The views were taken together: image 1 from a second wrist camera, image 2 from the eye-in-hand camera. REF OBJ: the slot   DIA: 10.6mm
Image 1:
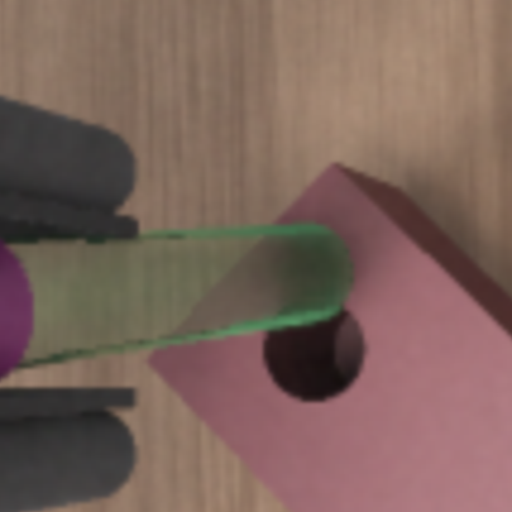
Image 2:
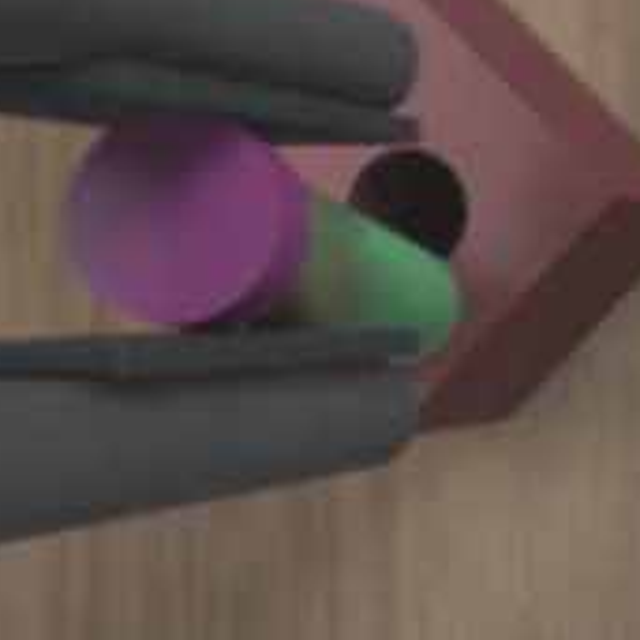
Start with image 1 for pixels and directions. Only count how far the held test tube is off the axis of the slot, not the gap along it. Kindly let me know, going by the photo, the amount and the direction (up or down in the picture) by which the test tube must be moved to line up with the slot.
Down, 7.8 mm

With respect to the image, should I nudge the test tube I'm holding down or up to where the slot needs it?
down

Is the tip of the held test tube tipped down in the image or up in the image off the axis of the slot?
up

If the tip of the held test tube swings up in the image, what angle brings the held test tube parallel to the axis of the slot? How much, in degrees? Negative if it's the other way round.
-5

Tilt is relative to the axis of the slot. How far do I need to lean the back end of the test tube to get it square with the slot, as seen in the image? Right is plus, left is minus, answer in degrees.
10°
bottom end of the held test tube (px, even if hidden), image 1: [312, 272]
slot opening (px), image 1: [314, 349]
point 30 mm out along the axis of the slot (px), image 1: [226, 349]
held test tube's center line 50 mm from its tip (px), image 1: [36, 301]
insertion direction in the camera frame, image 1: [0.18, 0.04, 0.98]
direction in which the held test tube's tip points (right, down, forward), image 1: [0.36, -0.04, 0.93]
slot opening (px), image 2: [406, 211]
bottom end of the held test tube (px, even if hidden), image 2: [400, 305]
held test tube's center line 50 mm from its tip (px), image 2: [251, 246]
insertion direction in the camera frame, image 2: [0.20, 0.04, 0.98]
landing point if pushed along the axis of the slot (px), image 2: [405, 305]
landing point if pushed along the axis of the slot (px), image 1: [315, 272]

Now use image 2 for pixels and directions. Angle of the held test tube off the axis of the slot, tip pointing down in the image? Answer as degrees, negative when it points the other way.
5

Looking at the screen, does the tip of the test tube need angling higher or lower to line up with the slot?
Higher
